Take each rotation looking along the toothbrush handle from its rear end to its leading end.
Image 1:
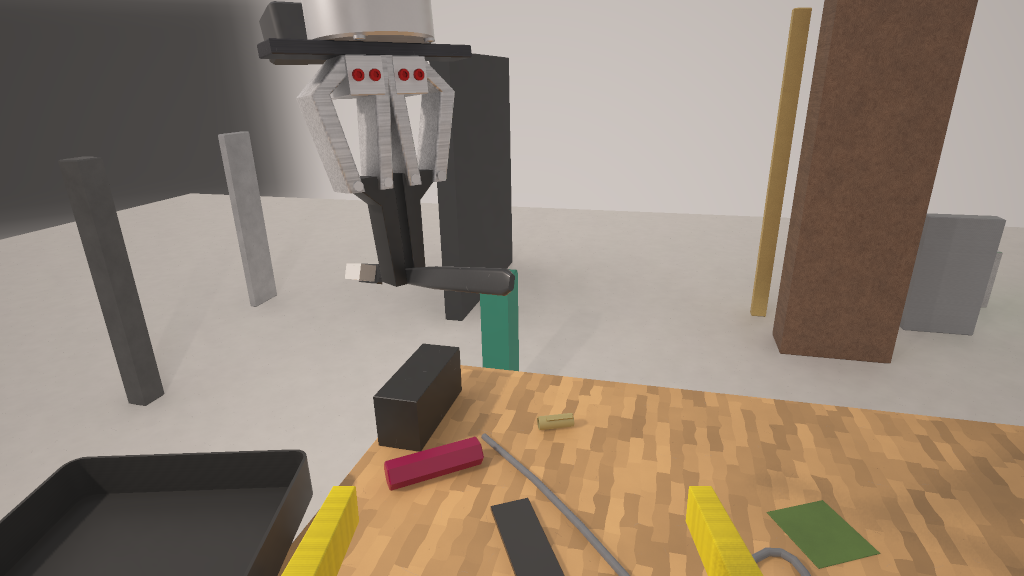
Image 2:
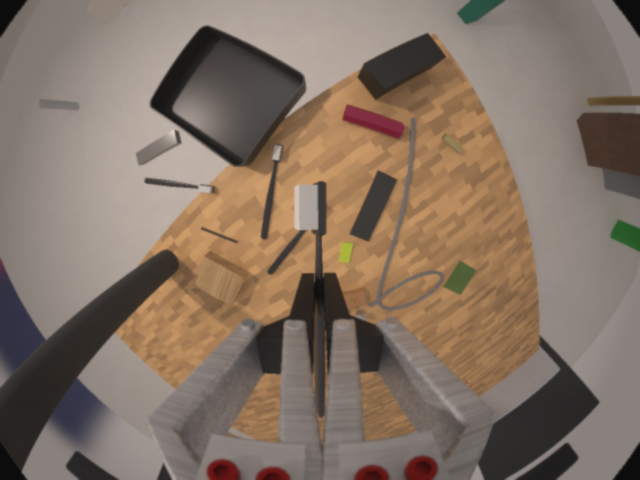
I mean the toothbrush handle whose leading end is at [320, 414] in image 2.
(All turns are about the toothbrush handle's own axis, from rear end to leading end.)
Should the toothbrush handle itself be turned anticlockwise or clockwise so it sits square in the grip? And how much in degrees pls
19.2° clockwise

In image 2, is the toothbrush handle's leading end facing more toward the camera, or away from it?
away
